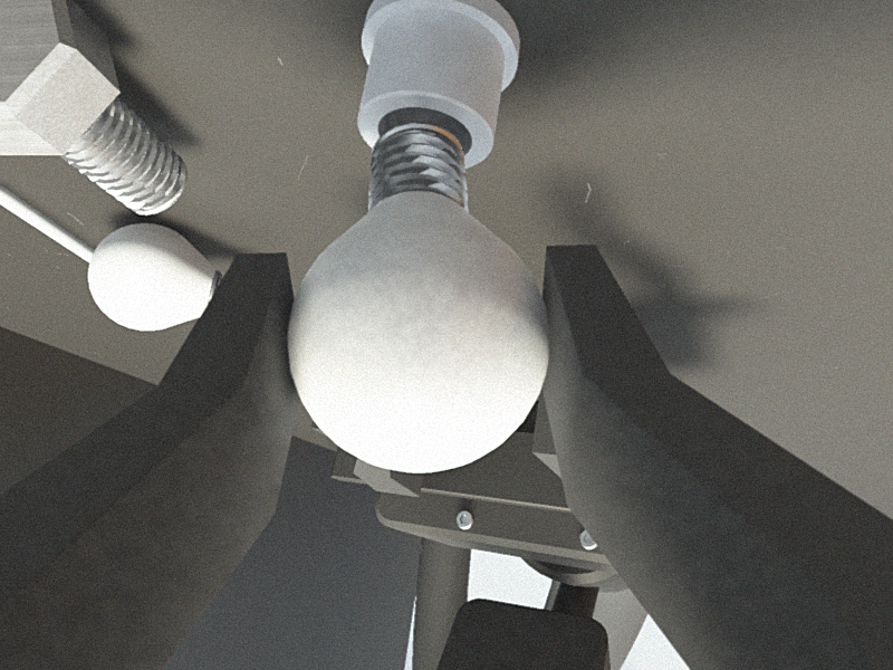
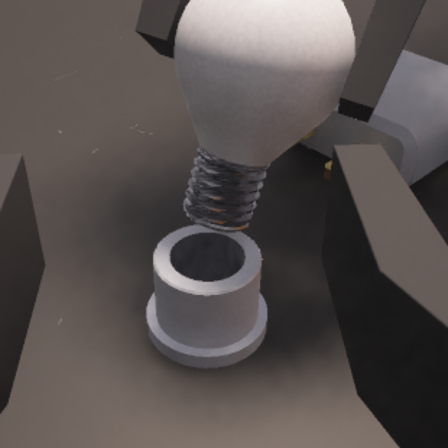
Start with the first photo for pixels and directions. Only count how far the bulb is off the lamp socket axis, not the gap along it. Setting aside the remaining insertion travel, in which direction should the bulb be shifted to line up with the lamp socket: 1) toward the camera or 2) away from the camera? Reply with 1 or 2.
2
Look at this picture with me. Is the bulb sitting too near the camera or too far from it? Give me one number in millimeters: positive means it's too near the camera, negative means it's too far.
+4.5 mm
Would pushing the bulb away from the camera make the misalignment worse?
No
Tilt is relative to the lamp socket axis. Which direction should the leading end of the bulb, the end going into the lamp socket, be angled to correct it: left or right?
right
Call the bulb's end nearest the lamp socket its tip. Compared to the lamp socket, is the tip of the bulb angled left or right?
Left.
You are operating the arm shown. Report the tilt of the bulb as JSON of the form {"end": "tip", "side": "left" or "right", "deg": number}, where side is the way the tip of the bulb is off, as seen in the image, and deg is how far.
{"end": "tip", "side": "left", "deg": 7}
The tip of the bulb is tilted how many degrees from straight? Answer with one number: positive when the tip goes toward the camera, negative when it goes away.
-17°
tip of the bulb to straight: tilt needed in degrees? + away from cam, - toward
-17°
